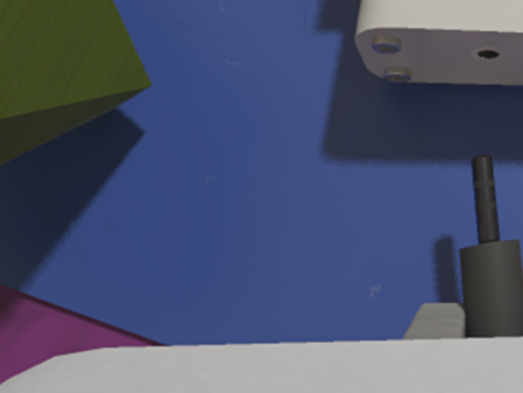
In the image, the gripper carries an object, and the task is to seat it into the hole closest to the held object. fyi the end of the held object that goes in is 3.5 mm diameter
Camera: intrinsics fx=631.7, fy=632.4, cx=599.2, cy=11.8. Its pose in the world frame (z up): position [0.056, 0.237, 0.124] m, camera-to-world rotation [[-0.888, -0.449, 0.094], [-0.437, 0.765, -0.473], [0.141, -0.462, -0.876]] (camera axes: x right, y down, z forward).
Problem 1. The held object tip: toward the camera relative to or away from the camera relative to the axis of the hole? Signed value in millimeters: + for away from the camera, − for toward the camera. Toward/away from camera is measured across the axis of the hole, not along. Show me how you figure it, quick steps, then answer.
Leading end at [481, 156], hole at [488, 54]
Gap along the axis ≈ 18.8 mm
Pushed straight in, it lands at [487, 52]
Its miss has a component of 1.8 px toward the camera
Scale that way ≈ 2.24 px/mm
Offset = 1.8 / 2.24 = 0.8 mm
=> -0.8

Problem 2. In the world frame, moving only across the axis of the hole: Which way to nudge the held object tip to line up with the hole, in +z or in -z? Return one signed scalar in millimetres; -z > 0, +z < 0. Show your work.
Move right ≈ 0.1 mm, along [-0.89, -0.46, -0.04]
Move away from the camera ≈ 0.8 mm, along [0.03, 0.02, -1.00]
z: 0.1 × -0.04 + 0.8 × -1.0 = -0.8 mm
=> 0.8

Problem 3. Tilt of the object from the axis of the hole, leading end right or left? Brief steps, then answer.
Leading end at [481, 156]
20 mm back along its center line: [493, 285]
If it were straight, that would be at [473, 287]
The difference has a component of 20.2 px right
At about 6.63 px/mm, that's 20.2 / 6.63 = 3.0 mm
Its rear end leans asin(3.0 / 20) = 9° that way, so its leading end points left
=> left

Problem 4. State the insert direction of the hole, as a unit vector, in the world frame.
[0.46, -0.89, 0.00]

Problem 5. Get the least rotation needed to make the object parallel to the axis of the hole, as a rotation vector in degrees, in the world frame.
[3, 2, -9]

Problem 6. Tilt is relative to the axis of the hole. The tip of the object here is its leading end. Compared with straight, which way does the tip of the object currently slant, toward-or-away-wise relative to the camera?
Toward the camera

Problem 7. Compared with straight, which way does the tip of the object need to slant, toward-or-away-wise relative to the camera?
Away from the camera

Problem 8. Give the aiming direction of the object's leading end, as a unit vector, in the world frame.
[0.59, -0.80, 0.07]
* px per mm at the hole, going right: 5.6
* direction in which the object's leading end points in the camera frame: [-0.16, -0.91, 0.38]
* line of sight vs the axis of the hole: 66 deg
